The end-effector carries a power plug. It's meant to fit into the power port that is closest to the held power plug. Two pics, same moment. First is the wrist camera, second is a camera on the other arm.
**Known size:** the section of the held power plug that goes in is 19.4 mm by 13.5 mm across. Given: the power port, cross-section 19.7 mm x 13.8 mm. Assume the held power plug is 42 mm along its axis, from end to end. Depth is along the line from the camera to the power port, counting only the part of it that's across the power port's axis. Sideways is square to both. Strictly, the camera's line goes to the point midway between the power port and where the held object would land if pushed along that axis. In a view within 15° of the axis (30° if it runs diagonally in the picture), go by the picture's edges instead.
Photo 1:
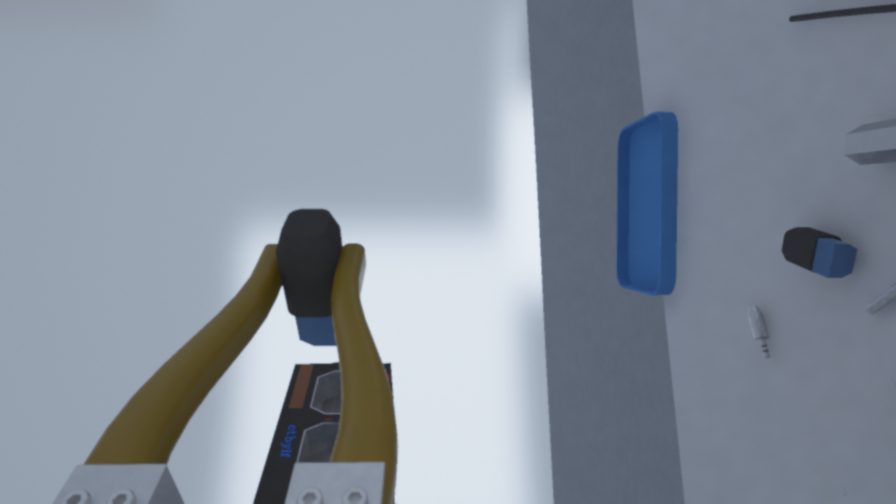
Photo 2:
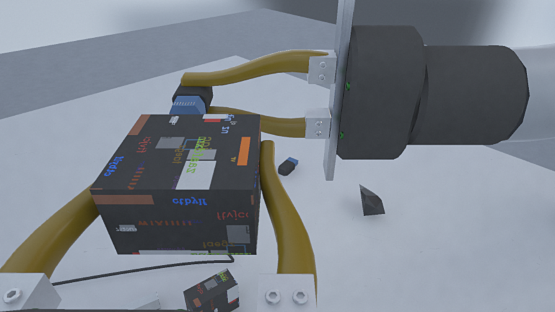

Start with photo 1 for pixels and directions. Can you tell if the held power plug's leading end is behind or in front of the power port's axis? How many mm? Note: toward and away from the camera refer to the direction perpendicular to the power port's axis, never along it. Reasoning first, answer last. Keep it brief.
Photo 1: tip at (323, 326), power port at (334, 391)
Photo 2: tip at (185, 115), power port at (177, 142)
Let g be the gap along the axis, d the offset away from photo 1's camera, and s the offset to the right in photo 1
s ≈ 0.0 mm
In photo 1 it looks 21.8 mm out along the axis: 0.68 g + 0.73 d = 21.8
In photo 2 it looks -2.4 mm across the axis (right is positive): -0.97 d + 0.23 s = -2.4
Solving: g = 29.4 mm, d = 2.5 mm
=> behind, 2.5 mm
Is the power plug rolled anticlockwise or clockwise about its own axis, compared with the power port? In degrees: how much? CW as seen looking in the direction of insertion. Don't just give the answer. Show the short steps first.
Across its tip, its midline runs from (303, 327) to (343, 326)
Matched to the power port, that would run from (303, 327) to (343, 326)
So it's rolled about 0°
=> 0 deg
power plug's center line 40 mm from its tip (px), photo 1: (307, 226)
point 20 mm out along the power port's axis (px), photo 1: (327, 351)
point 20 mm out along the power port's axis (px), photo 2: (185, 124)
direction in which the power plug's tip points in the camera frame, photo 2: [-0.01, 0.58, -0.81]
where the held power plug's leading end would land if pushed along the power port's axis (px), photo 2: (172, 141)
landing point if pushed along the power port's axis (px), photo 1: (333, 386)
